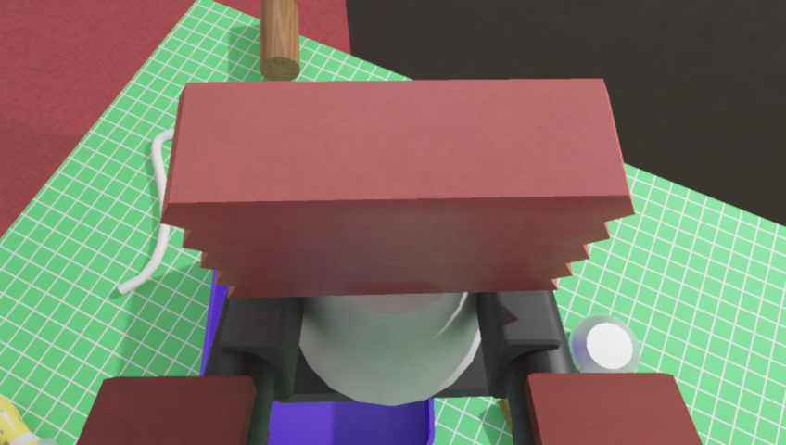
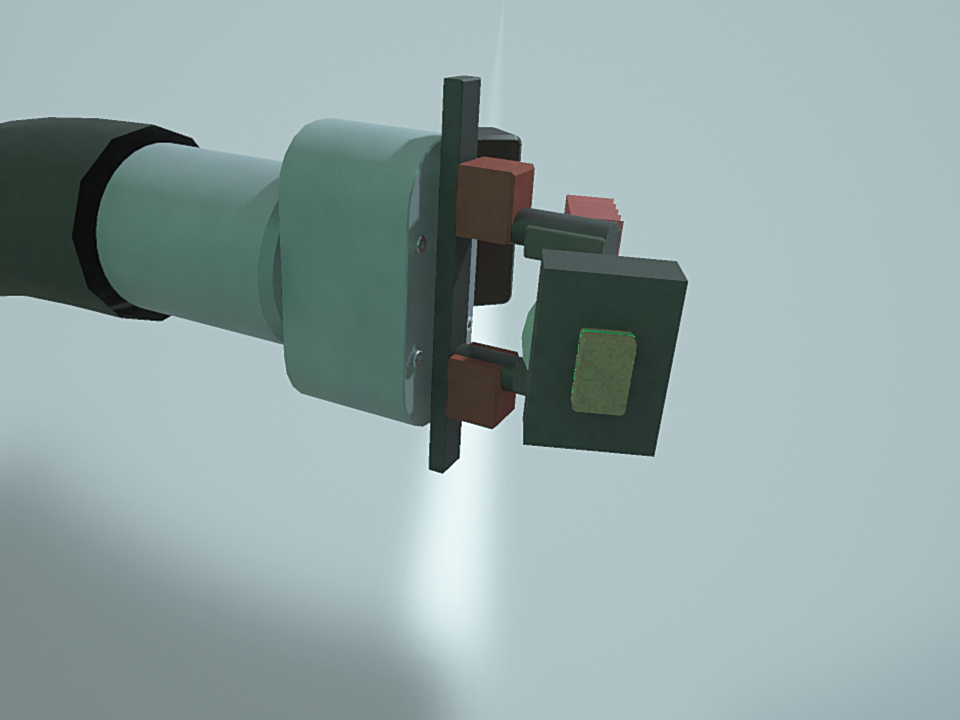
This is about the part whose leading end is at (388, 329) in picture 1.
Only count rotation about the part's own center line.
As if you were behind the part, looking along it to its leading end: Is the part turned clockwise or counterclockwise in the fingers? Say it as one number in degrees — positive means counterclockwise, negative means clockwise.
+1
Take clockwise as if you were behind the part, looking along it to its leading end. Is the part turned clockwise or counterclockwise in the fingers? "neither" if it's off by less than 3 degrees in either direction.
neither
